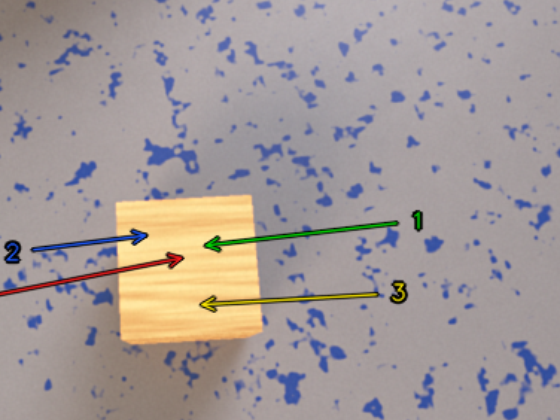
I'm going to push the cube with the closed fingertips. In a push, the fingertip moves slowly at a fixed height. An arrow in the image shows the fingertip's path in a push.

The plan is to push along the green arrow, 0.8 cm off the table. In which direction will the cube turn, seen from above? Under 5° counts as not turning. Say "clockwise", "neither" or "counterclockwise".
counterclockwise
